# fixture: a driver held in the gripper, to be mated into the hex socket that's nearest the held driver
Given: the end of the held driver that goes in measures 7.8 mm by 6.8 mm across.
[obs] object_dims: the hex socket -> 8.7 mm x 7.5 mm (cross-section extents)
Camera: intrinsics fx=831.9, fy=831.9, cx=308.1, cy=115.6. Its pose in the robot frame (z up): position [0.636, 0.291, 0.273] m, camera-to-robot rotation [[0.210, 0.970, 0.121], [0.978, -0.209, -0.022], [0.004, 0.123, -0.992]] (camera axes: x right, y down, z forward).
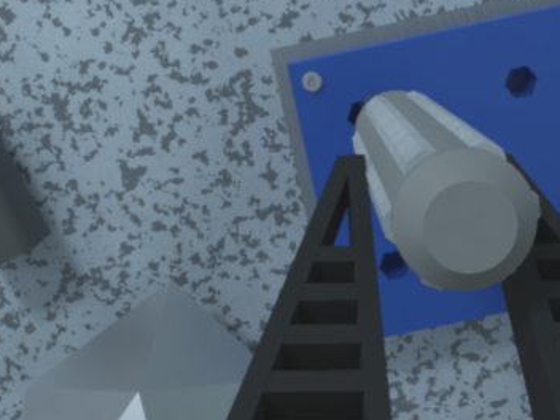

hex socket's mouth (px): (364, 116)
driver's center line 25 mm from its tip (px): (385, 117)
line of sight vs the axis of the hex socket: 8 degrees
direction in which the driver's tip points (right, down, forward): [0.00, -0.12, 0.99]
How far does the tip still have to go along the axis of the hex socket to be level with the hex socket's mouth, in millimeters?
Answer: Can't tell exactly when looking along the axis: roughly 0 to 19 mm. A look from the side would help.
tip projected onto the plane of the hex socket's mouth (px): (375, 103)
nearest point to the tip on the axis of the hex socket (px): (364, 117)
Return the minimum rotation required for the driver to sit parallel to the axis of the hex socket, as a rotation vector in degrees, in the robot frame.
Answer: [0, 0, 0]
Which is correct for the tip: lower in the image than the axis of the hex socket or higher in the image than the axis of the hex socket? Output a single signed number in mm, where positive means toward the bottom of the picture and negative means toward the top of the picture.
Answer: -3.2
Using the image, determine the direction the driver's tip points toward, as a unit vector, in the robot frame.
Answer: [0.00, 0.00, -1.00]
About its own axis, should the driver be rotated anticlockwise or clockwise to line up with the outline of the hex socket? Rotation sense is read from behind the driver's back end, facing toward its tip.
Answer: anticlockwise
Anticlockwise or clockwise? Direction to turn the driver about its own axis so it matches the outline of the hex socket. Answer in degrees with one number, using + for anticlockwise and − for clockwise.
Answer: 12
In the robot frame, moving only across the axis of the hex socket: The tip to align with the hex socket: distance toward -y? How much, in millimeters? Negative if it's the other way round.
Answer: 3.4
